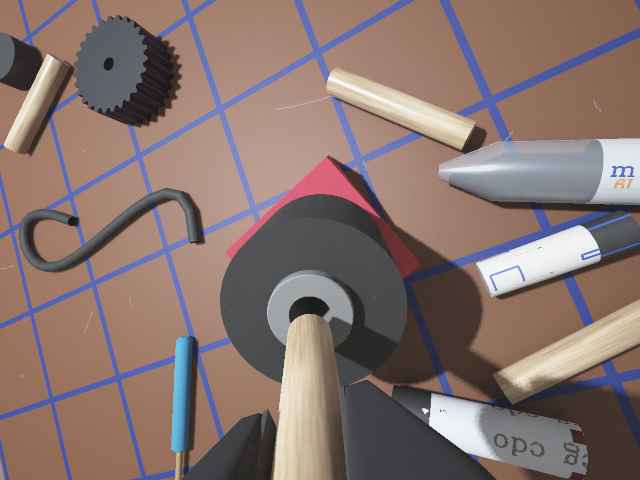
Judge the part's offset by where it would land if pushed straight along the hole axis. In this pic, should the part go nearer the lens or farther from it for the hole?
Nearer

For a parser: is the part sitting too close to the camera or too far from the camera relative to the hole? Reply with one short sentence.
It is too far from the camera.

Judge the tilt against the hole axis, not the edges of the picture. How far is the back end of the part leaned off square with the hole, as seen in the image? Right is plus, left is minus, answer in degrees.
5°

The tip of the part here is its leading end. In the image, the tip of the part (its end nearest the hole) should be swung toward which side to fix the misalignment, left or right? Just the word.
right

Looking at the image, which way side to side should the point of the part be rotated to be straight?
Right

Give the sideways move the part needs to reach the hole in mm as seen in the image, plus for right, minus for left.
-0.8 mm

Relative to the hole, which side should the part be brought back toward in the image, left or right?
Left

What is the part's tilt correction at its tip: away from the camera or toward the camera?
The tip needs 6° toward the camera.

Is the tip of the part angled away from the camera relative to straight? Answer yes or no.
yes

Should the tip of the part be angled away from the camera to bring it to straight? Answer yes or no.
no
